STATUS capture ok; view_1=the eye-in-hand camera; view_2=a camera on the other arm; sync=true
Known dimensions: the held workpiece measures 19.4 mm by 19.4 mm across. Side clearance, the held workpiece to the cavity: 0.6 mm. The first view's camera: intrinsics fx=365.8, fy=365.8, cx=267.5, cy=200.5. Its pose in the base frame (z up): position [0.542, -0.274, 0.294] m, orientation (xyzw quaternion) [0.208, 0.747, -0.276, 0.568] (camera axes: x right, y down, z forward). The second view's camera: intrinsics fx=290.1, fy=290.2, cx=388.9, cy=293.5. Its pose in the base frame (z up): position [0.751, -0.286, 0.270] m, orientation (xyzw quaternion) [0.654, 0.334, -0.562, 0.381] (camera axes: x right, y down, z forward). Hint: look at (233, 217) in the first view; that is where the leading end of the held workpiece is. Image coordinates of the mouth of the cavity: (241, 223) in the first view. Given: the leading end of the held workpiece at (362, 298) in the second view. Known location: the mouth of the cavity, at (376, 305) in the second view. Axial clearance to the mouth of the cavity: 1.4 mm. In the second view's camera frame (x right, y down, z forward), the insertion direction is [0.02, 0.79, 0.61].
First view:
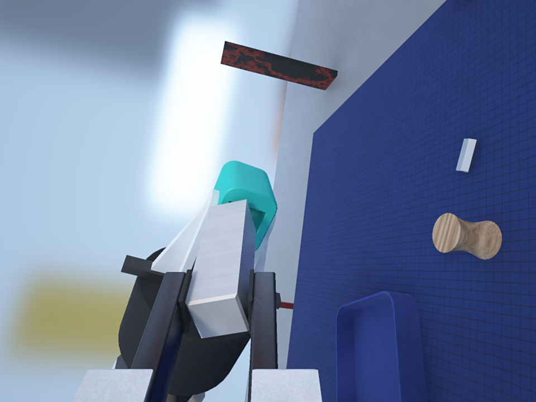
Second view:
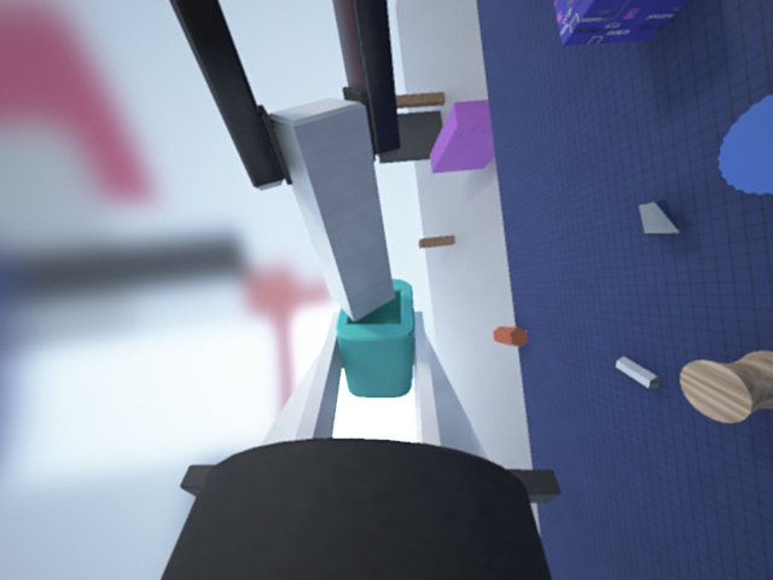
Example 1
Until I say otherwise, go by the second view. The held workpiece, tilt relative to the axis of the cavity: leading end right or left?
Right
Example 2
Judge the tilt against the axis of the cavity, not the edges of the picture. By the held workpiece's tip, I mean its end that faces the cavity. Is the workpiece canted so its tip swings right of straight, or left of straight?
Right
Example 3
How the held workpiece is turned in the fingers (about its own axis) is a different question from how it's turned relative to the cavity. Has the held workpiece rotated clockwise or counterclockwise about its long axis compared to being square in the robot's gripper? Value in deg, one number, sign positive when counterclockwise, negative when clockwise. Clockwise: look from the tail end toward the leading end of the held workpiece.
+13
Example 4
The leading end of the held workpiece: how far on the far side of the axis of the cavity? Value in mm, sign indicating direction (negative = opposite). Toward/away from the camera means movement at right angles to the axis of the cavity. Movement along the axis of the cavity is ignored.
+4
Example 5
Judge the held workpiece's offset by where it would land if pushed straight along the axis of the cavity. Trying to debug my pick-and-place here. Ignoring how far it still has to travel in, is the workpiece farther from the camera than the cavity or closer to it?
Farther
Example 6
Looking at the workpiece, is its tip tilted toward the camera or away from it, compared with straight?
away
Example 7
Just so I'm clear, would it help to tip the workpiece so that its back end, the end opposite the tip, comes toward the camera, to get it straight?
No
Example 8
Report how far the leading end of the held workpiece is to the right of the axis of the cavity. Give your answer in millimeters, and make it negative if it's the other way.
-5
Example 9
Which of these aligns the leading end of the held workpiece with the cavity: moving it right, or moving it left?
Right
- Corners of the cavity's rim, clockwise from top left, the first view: (229, 202), (266, 213), (251, 244), (216, 233)
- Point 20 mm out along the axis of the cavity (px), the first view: (243, 245)
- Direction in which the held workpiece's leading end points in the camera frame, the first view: [0.00, -0.50, 0.87]
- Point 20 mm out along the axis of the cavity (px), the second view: (373, 264)
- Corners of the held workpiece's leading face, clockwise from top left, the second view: (334, 297), (369, 279), (392, 299), (355, 321)
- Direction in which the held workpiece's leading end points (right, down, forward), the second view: [0.12, 0.73, 0.67]
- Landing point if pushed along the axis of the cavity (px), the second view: (363, 301)
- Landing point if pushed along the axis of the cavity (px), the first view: (233, 216)
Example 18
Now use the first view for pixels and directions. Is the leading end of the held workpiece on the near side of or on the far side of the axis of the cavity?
Near side
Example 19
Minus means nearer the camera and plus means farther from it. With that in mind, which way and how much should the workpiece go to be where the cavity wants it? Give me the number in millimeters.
+5 mm
